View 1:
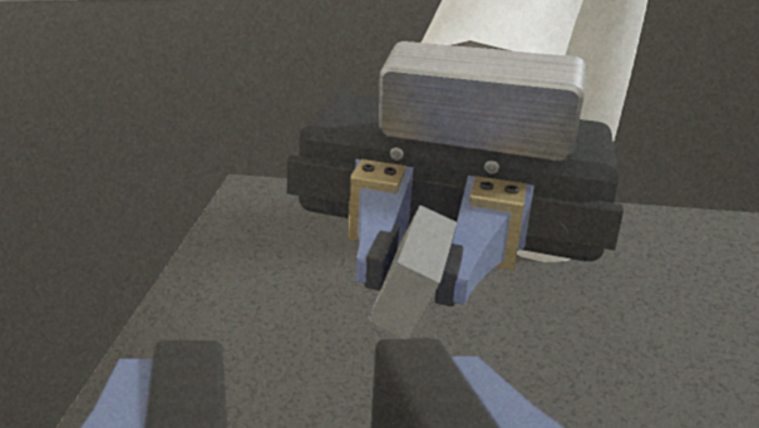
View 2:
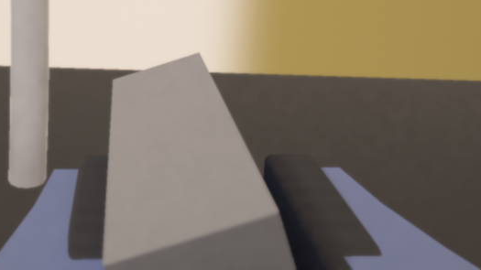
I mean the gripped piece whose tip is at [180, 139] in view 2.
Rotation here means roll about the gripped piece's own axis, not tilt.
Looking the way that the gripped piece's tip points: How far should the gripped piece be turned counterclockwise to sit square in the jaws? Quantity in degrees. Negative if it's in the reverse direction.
-18

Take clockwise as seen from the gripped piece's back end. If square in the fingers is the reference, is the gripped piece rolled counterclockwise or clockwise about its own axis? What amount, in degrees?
18° counterclockwise
